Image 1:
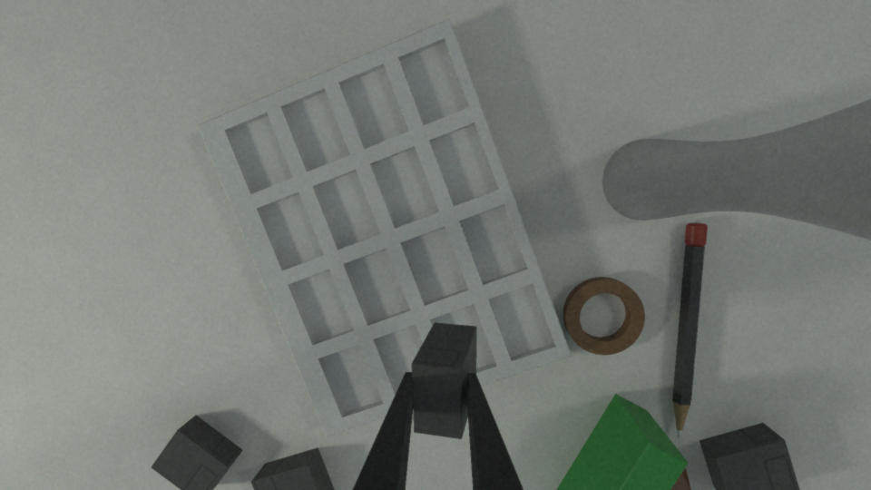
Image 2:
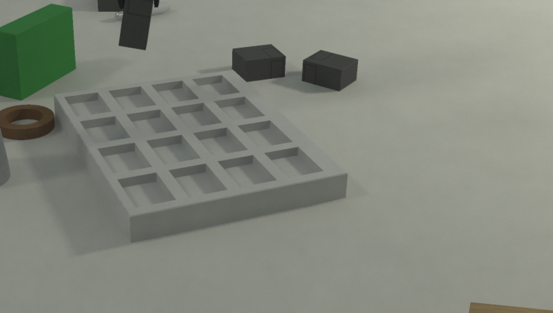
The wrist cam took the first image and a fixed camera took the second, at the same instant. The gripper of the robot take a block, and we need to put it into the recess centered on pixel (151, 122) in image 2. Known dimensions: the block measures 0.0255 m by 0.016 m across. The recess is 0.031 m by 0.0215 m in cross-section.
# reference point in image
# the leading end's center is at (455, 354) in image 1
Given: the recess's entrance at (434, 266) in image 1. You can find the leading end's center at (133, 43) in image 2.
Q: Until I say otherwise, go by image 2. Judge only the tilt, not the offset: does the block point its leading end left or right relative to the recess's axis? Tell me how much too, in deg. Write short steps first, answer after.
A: Leading end at (133, 43)
20 mm back along its center line: (138, 11)
If it were straight, that would be at (132, 12)
The difference has a component of 5.8 px right
At about 1.71 px/mm, that's 5.8 / 1.71 = 3.4 mm
Its tail end leans asin(3.4 / 20) = 10° that way, so its leading end points left
So: Left, 10°
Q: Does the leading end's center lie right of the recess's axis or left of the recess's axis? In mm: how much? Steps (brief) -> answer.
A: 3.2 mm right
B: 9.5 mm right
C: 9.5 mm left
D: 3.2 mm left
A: Leading end at (133, 43), recess at (151, 122)
Gap along the axis ≈ 38.9 mm
Pushed straight in, it lands at (135, 103)
Its miss has a component of 15.8 px left
Scale that way ≈ 1.66 px/mm
Offset = 15.8 / 1.66 = 9.5 mm
So: C
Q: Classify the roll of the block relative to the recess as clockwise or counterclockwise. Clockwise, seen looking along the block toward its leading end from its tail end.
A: Clockwise
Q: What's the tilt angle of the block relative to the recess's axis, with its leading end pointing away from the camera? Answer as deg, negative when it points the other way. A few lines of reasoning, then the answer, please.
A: If it were straight, the block would be seen about 69° from end-on
It's seen about 78° from end-on
Its tail end leans 78 - 69 = 9° farther from the camera, so its leading end points closer to the camera
So: -9
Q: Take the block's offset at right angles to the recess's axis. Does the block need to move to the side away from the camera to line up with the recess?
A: No
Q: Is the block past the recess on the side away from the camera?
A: Yes
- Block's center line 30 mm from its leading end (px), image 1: (437, 400)
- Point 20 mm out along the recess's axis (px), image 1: (430, 274)
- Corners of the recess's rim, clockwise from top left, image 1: (400, 242), (444, 226), (468, 290), (424, 305)
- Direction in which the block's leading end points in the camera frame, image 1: [0.23, -0.27, 0.93]
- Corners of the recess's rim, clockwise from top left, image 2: (126, 114), (160, 109), (177, 130), (142, 135)
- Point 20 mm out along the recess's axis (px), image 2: (150, 91)
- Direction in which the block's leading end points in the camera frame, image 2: [-0.19, 0.94, 0.29]
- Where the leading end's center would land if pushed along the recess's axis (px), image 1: (458, 325)
